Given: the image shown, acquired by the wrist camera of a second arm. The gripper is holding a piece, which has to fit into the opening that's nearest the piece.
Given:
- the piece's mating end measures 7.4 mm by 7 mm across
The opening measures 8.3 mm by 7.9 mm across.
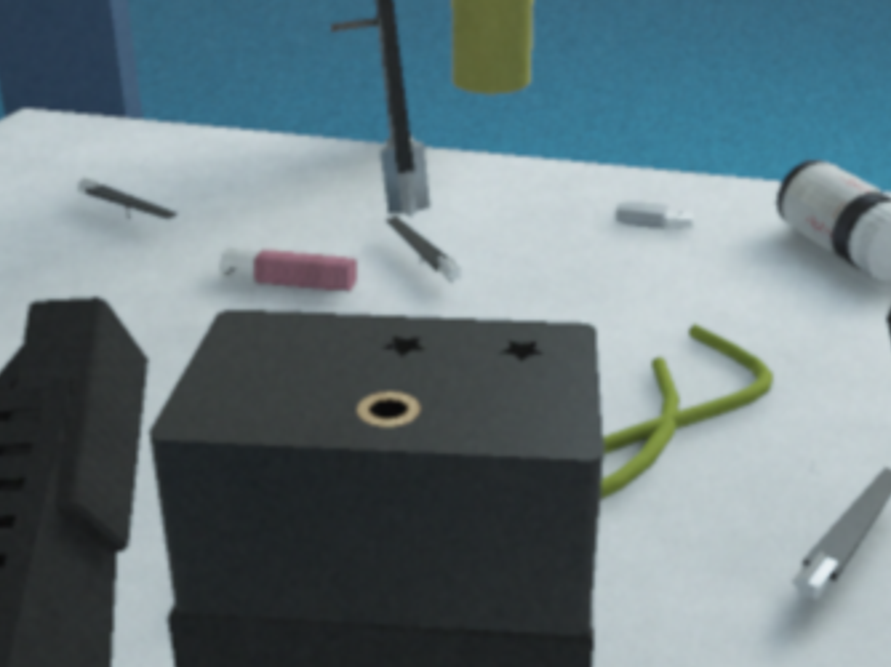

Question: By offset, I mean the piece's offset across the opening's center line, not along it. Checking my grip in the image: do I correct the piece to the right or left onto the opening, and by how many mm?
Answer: Left, 1 mm
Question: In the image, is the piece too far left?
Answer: No
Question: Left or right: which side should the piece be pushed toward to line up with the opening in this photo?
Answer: left
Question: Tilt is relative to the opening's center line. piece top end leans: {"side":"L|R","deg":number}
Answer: {"side":"L","deg":5}
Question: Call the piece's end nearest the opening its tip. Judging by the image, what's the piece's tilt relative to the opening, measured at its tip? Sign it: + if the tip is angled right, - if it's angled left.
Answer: 5°
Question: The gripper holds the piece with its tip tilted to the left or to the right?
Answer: The tip is tilted to the right.
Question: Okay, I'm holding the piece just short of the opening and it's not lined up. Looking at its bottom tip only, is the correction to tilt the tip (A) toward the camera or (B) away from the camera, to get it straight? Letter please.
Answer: A
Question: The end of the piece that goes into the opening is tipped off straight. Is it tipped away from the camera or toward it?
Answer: away
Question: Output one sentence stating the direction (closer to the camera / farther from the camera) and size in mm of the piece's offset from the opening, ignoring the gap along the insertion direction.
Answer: The piece is 2 mm closer to the camera.
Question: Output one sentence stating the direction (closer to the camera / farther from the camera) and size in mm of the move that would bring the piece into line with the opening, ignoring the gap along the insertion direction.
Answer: Move it 2 mm farther from the camera.
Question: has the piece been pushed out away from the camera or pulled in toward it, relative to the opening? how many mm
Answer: pulled in toward the camera, 2 mm
